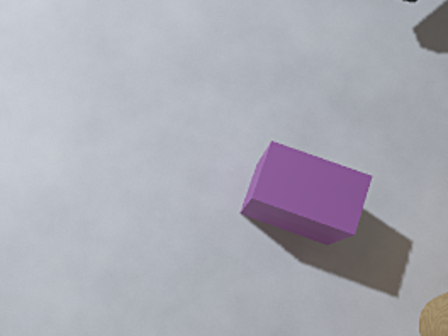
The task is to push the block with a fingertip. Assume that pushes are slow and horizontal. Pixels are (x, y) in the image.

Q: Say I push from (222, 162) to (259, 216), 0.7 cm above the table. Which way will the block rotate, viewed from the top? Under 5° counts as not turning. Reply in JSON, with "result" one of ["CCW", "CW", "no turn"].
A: {"result": "CCW"}
